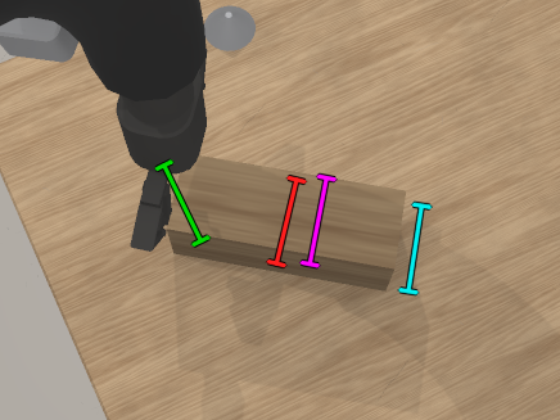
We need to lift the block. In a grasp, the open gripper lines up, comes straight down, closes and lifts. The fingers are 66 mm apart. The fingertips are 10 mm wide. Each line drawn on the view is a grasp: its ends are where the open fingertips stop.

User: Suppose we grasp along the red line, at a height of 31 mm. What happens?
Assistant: It's held firmly, and lifts cleanly.
